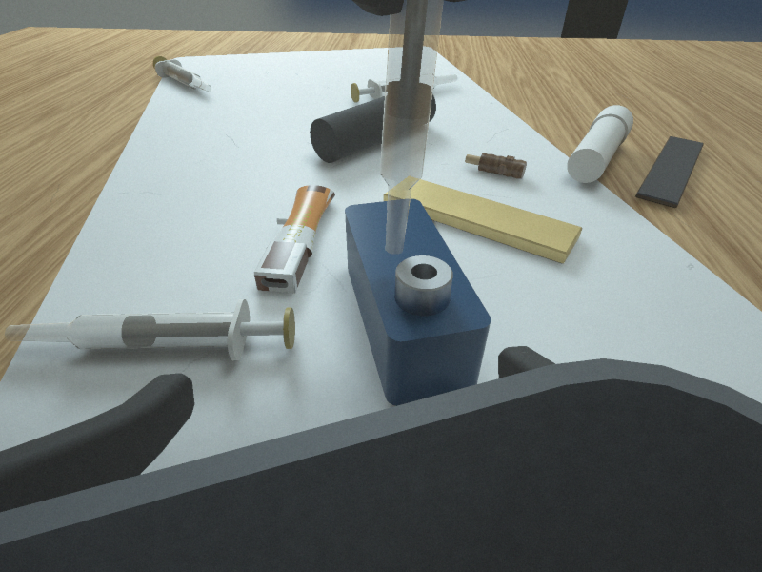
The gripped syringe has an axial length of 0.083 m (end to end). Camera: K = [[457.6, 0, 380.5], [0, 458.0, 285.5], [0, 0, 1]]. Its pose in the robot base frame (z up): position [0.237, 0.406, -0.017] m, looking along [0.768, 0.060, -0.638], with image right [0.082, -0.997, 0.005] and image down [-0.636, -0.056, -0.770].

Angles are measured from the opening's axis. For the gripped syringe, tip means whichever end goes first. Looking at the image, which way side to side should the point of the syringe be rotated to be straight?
Right
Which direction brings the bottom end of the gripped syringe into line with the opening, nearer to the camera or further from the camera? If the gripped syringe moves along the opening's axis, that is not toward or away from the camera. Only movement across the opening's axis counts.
Nearer
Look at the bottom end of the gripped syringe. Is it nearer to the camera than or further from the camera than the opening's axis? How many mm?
Further, 8 mm
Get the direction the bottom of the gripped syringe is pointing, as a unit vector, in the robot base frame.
[-0.10, 0.05, -0.99]
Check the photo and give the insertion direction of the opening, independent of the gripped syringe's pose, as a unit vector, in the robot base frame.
[0.00, 0.00, -1.00]
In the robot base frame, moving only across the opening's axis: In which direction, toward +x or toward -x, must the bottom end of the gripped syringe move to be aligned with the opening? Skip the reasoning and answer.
-x
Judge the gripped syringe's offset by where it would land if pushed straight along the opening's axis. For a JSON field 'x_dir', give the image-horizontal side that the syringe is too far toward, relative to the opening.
left
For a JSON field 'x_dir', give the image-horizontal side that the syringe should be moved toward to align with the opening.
right
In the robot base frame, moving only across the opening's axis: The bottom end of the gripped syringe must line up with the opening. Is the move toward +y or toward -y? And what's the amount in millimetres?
-y, 8 mm
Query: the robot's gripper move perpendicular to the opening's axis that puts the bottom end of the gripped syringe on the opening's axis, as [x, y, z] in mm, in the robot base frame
[-8.2, -8.1, 0.0]
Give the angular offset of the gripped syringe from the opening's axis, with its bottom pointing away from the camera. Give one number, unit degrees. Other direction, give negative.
-5.9
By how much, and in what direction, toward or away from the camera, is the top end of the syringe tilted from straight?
5.9° away from the camera
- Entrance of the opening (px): (424, 271)
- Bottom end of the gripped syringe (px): (394, 249)
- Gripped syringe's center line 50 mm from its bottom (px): (413, 36)
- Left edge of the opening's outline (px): (411, 270)
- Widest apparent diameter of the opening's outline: 26 px
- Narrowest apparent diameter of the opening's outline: 16 px
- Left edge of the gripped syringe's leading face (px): (385, 248)
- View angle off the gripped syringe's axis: 60.7°
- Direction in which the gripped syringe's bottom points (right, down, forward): [-0.06, 0.83, 0.56]
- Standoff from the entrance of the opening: 0 mm
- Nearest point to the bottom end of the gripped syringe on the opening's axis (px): (424, 270)
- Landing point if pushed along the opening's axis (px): (394, 251)
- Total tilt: 6.6°
